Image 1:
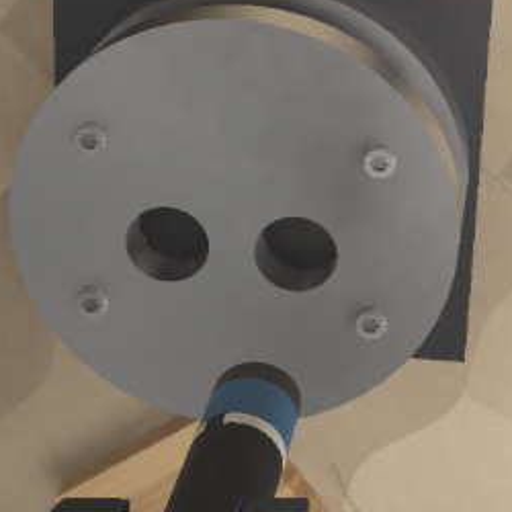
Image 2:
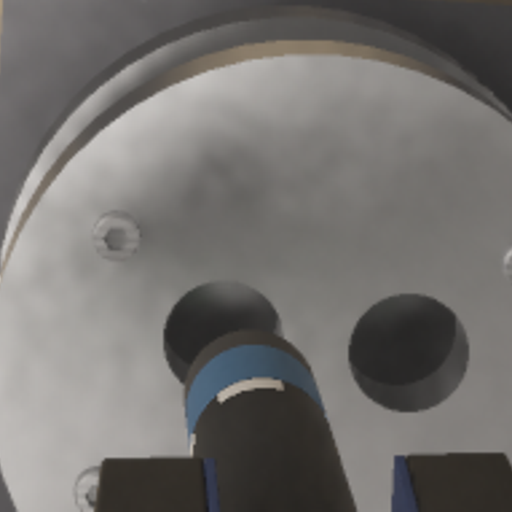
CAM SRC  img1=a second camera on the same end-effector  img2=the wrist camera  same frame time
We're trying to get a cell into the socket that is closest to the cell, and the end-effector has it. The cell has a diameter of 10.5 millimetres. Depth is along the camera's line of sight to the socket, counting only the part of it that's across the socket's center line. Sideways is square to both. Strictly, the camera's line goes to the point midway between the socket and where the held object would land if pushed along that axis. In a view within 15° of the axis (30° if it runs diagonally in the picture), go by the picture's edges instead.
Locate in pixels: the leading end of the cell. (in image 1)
[257, 397]
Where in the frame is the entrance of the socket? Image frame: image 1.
[295, 254]
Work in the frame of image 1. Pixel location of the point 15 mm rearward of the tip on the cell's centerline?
[226, 488]
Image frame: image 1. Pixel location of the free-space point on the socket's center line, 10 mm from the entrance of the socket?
[280, 295]
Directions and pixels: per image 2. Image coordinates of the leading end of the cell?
[249, 393]
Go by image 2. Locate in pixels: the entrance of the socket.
[223, 340]
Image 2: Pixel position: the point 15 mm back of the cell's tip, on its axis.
[270, 487]
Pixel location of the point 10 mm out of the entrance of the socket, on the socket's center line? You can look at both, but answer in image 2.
[232, 389]
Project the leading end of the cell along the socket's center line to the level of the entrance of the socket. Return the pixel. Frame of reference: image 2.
[225, 280]
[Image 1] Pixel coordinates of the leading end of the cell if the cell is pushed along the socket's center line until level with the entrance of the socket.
[295, 291]
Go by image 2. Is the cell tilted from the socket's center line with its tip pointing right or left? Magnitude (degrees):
0 deg
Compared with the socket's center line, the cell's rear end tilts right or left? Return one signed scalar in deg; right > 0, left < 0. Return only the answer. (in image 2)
0
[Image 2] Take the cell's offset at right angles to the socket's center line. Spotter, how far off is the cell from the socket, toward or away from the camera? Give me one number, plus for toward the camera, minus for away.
+5.5 mm
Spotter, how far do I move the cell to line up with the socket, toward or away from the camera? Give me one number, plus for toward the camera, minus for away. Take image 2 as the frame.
-5.5 mm
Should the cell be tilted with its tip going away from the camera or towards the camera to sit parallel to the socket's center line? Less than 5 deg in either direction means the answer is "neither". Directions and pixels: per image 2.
neither
